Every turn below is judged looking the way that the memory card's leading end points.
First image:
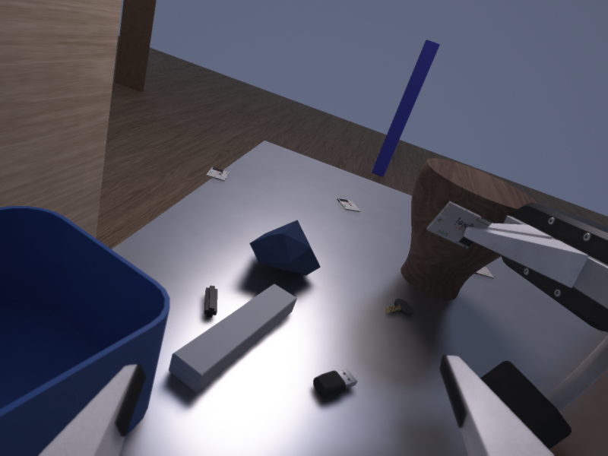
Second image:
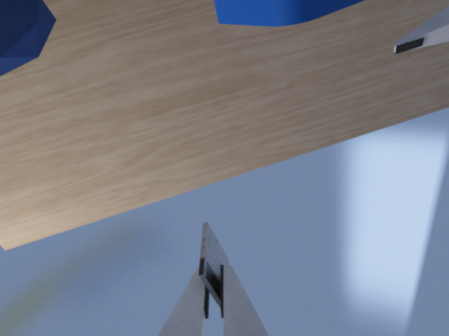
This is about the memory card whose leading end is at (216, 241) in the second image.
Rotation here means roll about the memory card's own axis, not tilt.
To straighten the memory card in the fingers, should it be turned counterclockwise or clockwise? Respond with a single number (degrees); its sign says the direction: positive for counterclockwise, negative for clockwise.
-21.9
